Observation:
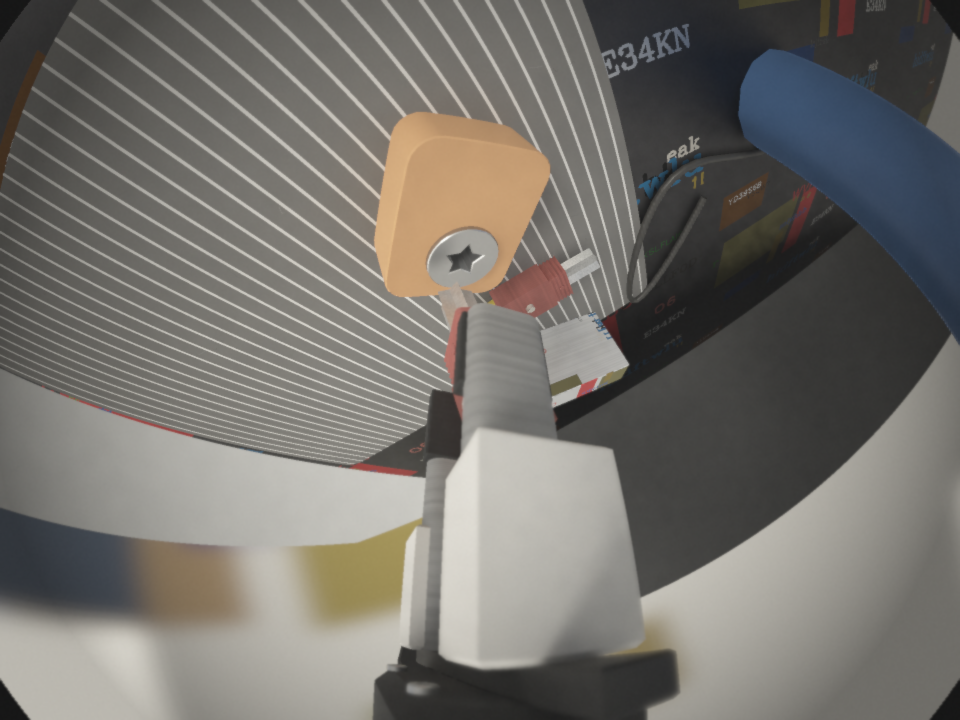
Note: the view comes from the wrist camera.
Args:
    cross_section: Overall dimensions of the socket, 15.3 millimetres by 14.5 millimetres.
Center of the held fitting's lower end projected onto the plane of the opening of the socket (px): (444, 274)
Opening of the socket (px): (464, 260)
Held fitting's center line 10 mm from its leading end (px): (460, 312)
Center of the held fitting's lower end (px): (453, 295)

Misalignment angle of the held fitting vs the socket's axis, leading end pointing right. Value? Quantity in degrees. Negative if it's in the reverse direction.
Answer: 1

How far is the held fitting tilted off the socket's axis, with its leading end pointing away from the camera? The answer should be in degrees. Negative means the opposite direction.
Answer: 7

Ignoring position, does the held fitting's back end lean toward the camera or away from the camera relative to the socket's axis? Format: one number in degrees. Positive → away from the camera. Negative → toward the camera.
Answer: -7
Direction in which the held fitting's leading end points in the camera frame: [-0.30, -0.75, 0.59]

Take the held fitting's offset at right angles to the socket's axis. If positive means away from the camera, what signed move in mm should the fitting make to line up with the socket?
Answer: -2.0 mm

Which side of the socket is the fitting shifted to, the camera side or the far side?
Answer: The far side, 2.0 mm.
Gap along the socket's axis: 12.3 mm
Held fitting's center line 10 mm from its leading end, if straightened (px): (462, 314)
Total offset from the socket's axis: 9.8 mm
